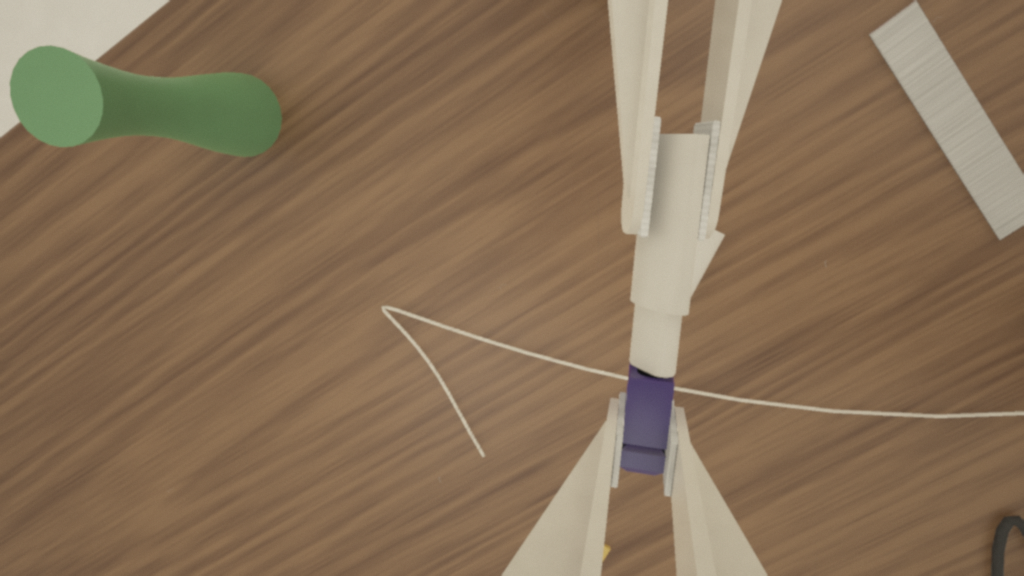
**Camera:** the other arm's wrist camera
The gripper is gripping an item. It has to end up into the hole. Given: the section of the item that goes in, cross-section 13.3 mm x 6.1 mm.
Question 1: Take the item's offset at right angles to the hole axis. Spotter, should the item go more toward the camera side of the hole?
No

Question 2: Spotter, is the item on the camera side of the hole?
Yes

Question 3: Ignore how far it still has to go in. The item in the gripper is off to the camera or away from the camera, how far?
To the camera, 2.4 mm.
